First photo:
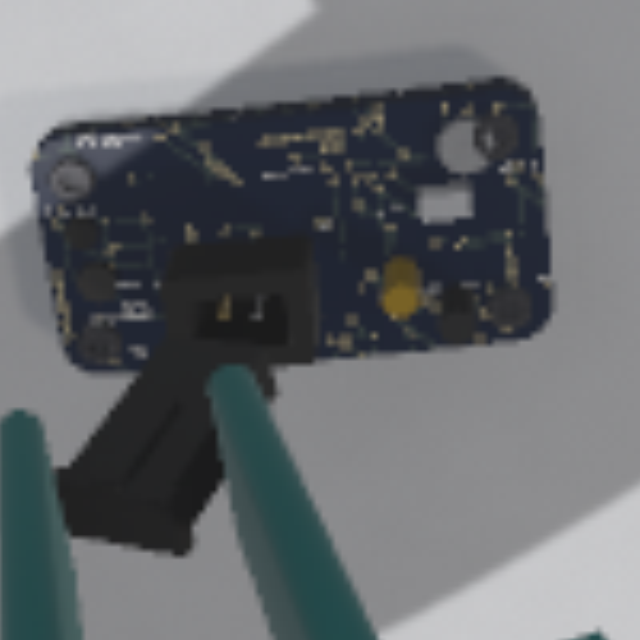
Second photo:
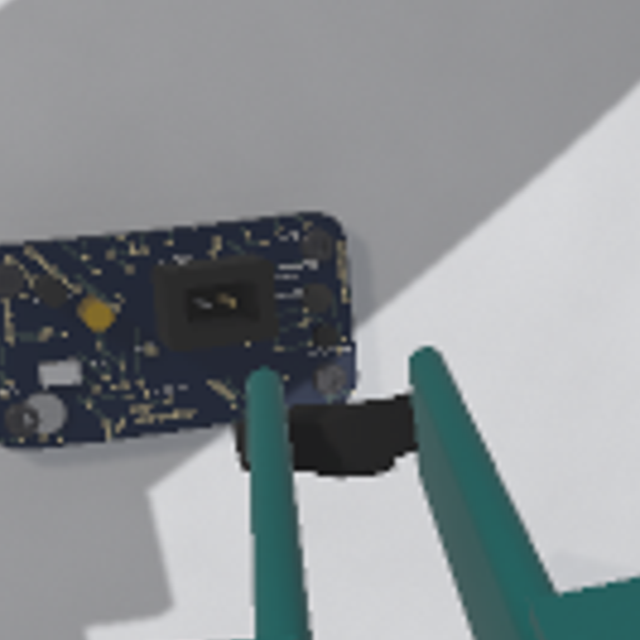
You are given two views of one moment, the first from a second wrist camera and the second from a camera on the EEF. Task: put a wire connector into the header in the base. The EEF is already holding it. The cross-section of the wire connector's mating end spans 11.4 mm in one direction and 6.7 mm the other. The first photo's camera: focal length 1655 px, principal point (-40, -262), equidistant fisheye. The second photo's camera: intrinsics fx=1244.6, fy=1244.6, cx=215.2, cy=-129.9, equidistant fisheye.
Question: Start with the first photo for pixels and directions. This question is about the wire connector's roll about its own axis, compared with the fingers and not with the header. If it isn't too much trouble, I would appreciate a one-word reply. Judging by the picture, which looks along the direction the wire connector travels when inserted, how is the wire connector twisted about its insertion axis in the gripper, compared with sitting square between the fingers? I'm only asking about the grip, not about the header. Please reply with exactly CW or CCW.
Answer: CCW

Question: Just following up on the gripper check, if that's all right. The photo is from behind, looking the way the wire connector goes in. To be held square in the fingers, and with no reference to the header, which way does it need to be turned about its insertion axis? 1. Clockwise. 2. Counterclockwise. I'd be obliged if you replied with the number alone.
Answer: 1

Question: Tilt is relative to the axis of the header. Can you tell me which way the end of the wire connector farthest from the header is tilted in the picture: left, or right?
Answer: Left

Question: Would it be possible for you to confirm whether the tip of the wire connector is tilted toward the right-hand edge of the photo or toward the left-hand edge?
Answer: It is tilted toward the right-hand edge.

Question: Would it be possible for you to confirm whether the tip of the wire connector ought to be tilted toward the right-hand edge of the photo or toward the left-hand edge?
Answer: It ought to be tilted toward the left-hand edge.

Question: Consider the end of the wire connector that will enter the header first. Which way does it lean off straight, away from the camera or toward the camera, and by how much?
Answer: Toward the camera, 17°

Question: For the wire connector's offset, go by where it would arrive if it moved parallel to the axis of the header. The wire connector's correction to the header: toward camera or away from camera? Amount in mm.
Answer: Away from camera, 14 mm.

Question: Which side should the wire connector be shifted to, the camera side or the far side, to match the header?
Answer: The far side, 14 mm.
